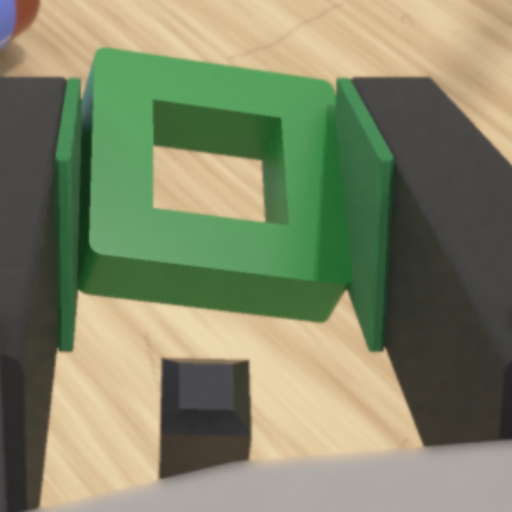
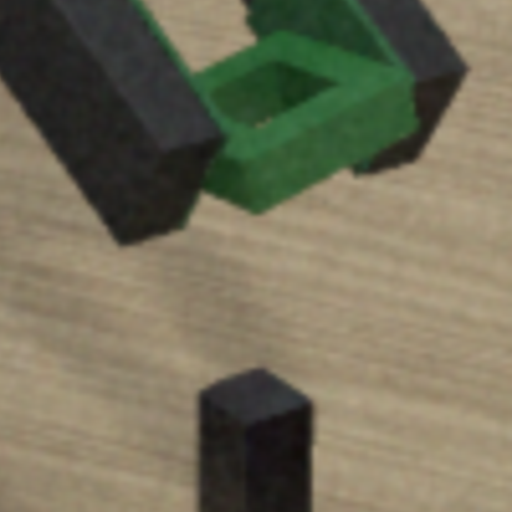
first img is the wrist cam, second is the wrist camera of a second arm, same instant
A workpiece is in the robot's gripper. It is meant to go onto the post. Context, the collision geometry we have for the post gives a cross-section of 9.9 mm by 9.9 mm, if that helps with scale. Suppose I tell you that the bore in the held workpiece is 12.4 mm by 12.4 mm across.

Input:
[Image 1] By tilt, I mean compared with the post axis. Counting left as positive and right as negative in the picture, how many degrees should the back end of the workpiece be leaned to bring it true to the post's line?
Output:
12.3°
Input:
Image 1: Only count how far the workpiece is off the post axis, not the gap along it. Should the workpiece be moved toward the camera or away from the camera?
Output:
toward the camera
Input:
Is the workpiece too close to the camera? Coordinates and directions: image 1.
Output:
No.
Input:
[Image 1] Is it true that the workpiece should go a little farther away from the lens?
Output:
No
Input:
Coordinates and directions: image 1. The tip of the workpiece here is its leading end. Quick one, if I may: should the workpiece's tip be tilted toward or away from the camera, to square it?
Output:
Toward
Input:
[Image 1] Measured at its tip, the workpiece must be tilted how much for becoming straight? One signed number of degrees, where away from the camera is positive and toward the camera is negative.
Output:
-2.9°
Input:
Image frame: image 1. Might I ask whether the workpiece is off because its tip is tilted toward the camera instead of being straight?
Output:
No
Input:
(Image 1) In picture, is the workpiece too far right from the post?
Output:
No
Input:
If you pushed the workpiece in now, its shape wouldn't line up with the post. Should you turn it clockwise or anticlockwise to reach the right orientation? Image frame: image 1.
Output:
Turn it clockwise.
